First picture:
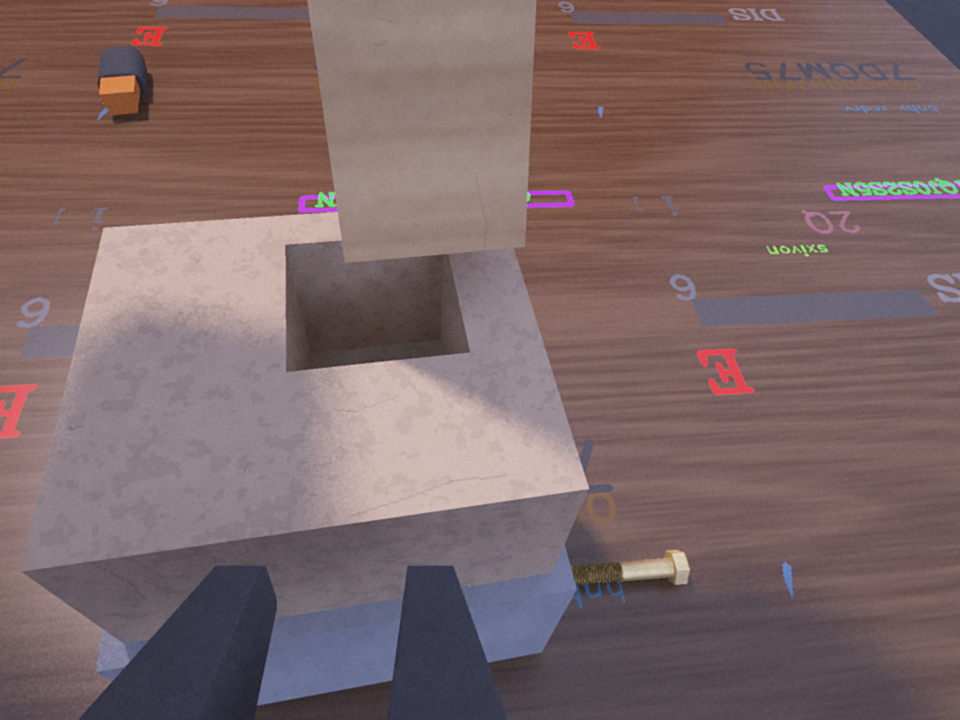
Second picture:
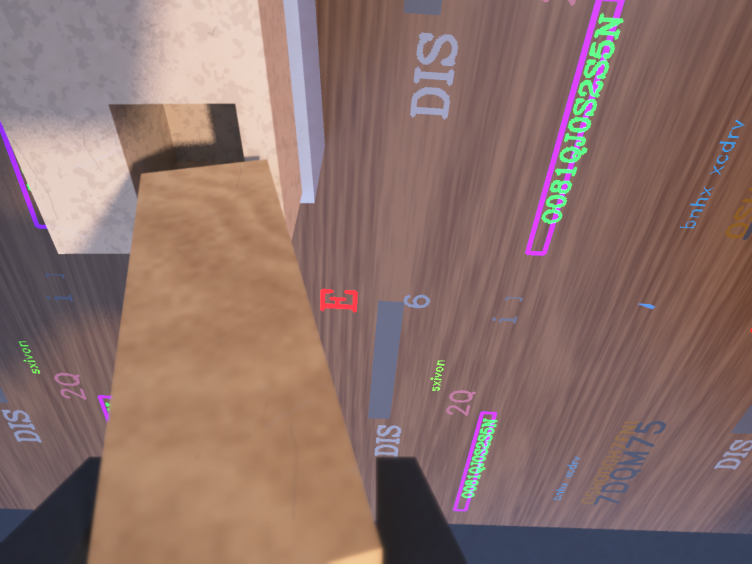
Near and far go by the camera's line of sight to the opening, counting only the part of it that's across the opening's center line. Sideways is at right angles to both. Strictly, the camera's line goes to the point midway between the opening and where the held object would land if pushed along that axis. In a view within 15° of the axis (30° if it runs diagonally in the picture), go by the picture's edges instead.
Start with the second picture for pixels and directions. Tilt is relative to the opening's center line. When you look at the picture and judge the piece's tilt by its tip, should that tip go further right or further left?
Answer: The tip should go further right.
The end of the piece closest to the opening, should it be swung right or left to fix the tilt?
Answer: It should be swung right.
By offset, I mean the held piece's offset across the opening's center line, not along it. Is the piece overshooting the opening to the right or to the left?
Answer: right
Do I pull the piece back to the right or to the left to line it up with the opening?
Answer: left
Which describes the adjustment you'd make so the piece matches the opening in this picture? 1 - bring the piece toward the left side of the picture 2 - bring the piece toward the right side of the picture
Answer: 1
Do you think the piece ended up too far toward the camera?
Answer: No
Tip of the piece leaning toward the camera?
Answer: No
